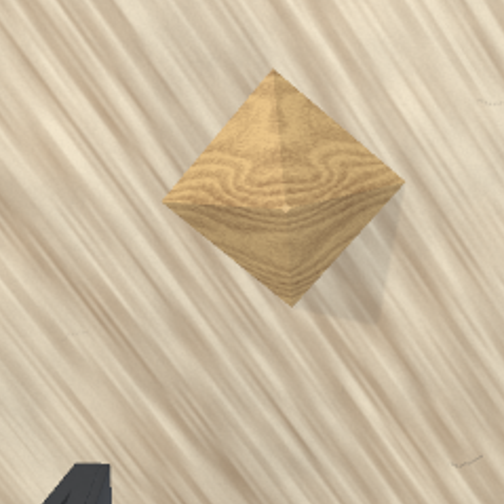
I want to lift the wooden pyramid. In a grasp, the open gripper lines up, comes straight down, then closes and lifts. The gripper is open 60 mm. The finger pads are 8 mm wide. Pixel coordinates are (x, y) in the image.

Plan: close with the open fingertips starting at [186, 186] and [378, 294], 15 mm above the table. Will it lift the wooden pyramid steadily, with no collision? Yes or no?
No
